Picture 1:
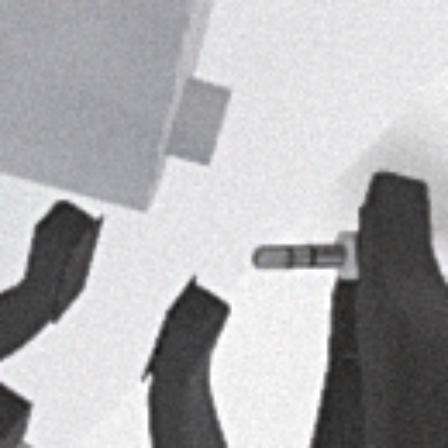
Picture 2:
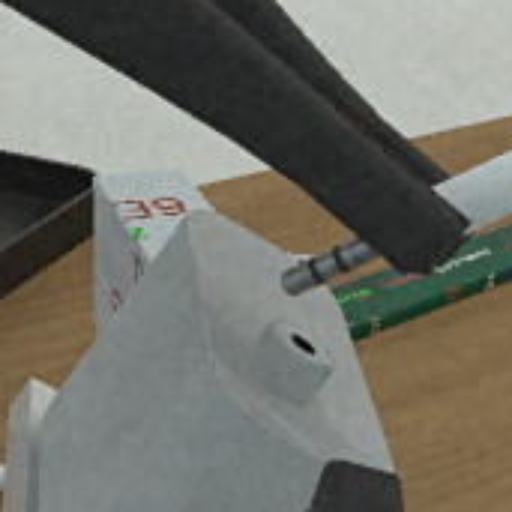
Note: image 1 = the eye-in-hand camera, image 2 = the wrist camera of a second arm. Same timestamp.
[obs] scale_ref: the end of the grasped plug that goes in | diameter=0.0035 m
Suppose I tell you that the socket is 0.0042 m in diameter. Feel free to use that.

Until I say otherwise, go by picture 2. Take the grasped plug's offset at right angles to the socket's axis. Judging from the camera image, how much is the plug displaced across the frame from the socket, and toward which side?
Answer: 7 mm toward the left
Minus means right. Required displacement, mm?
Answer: -7 mm
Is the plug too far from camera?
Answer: No
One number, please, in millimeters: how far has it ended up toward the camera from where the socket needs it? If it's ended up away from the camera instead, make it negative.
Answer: +15 mm
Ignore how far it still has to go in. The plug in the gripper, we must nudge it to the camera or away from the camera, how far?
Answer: Away from the camera, 15 mm.
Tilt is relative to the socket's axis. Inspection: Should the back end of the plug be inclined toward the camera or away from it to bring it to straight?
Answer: The back end should be inclined 3° away from the camera.
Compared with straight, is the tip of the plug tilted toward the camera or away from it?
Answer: The tip is tilted 3° away from the camera.
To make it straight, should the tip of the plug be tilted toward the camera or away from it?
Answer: The tip should be tilted 3° toward the camera.
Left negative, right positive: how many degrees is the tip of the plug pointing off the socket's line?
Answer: -27°
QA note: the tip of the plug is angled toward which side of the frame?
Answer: Left
